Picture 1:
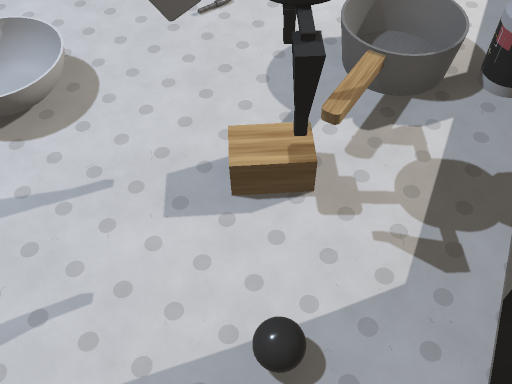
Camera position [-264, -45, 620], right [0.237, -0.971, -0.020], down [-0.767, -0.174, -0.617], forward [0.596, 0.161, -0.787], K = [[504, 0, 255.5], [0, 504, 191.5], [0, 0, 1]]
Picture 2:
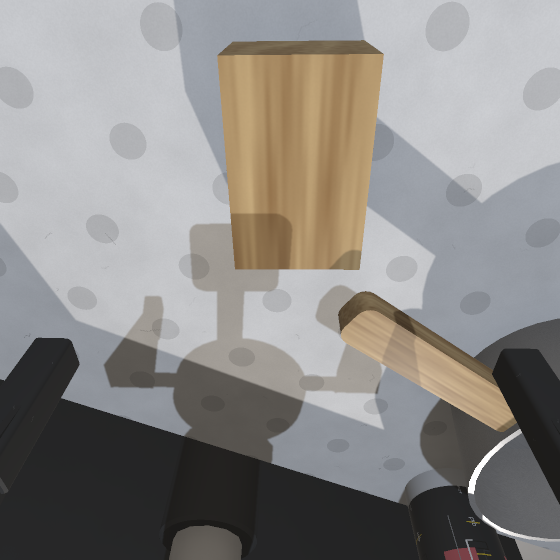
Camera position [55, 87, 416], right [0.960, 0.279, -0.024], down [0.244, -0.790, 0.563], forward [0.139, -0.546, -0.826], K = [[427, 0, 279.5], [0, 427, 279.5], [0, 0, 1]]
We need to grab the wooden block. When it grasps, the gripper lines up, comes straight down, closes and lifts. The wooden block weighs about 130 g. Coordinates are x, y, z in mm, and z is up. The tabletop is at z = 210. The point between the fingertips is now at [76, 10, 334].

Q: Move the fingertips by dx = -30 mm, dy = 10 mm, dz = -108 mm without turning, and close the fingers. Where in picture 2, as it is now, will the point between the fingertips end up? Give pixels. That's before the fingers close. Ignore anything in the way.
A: [229, 156]

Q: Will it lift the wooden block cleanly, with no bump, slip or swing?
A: No.
